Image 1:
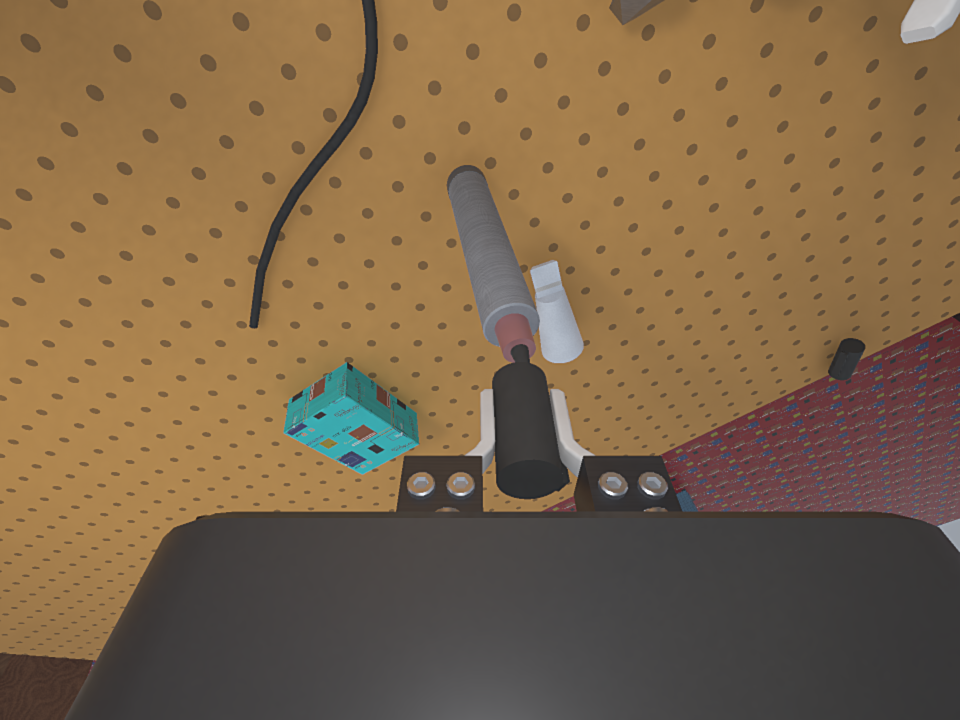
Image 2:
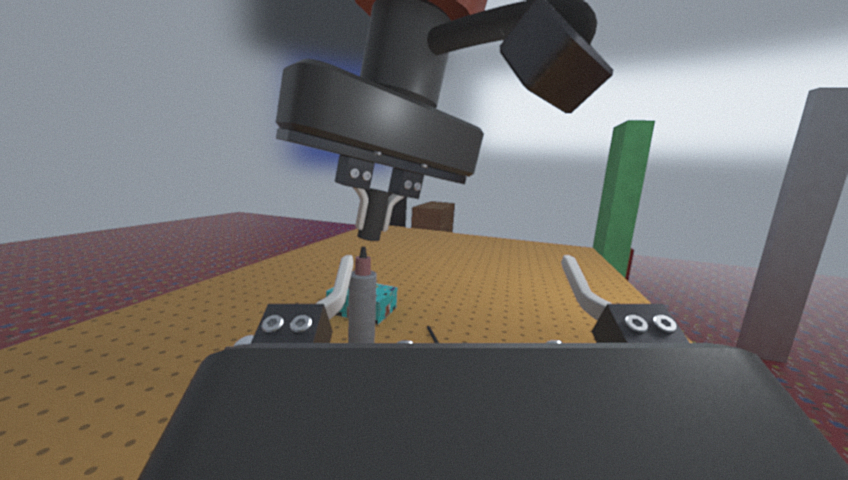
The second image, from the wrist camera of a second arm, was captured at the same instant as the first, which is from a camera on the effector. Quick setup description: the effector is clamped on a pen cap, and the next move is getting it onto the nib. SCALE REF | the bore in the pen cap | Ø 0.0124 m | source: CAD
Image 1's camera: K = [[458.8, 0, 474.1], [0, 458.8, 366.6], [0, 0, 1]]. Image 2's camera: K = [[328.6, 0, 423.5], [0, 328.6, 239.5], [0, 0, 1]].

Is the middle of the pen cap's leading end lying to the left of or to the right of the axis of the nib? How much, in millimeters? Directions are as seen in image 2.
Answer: 3.1 mm right

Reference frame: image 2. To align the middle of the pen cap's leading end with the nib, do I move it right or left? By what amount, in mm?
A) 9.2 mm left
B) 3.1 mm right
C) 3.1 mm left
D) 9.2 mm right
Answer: C

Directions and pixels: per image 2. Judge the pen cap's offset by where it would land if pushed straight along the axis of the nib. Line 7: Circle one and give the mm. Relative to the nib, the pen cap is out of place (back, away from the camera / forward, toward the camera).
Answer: Back, away from the camera, 0.7 mm

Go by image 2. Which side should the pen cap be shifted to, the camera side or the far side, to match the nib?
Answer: The camera side, 0.7 mm.
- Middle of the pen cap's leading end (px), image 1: [519, 381]
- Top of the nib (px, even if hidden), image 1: [525, 368]
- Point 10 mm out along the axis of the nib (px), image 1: [533, 393]
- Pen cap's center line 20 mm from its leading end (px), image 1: [524, 436]
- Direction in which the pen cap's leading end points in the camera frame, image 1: [0.00, -0.66, 0.75]
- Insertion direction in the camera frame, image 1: [-0.15, -0.71, 0.69]
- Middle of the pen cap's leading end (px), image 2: [368, 238]
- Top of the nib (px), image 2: [363, 246]
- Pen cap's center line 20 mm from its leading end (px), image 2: [374, 209]
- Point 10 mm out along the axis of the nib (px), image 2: [363, 232]
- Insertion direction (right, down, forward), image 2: [-0.06, 0.98, 0.21]
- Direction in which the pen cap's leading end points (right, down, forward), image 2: [-0.22, 0.96, 0.18]
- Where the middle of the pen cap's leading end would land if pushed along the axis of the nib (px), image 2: [368, 246]
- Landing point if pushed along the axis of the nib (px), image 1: [514, 367]

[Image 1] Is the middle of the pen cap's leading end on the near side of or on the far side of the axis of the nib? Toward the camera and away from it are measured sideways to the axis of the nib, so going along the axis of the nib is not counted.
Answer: Near side

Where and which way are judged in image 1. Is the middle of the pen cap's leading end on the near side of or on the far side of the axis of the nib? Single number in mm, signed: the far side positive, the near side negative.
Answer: -1.6
